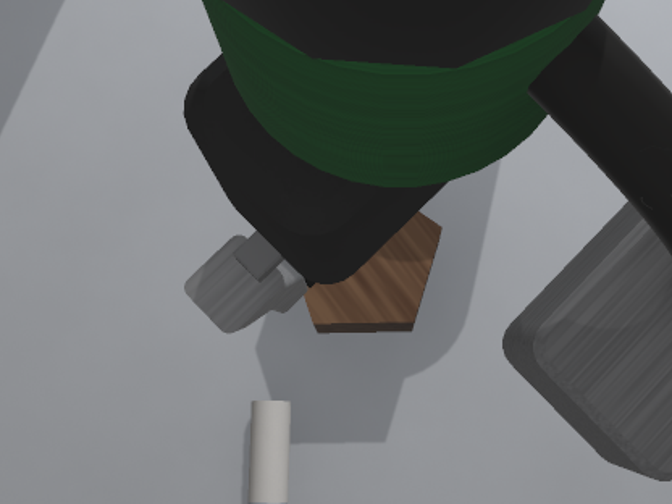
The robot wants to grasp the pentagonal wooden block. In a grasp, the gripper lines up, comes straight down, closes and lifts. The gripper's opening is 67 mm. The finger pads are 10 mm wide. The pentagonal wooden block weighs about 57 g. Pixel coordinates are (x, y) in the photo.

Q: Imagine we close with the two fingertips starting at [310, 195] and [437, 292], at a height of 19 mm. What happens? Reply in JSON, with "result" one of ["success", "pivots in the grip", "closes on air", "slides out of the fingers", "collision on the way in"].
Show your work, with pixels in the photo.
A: Way in: clear.
The fingers overlap it by 16 mm from their tips.
Width at the pads: 55 mm
Once gripped, the pads press on it about 20° from head-on.
Weight: about 57 g
Center of mass: [363, 261], 8 mm horizontally from the middle of where it's gripped
The pads can hold that.
Answer: {"result": "success"}
